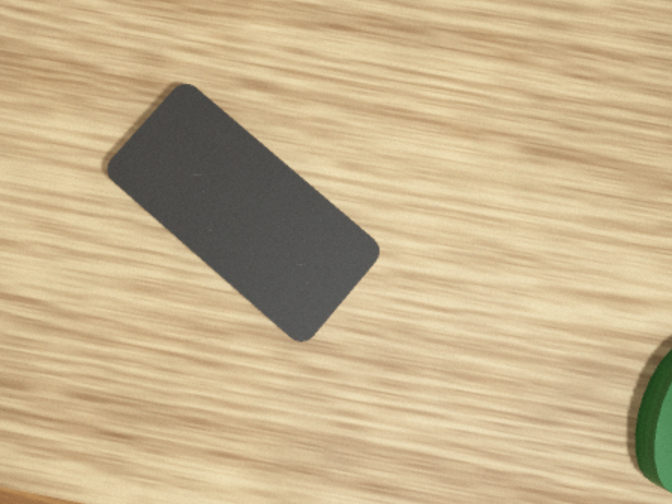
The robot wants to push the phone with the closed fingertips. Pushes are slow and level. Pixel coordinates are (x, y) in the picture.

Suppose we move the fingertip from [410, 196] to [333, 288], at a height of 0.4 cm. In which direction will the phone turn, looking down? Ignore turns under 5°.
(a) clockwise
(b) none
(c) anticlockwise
a
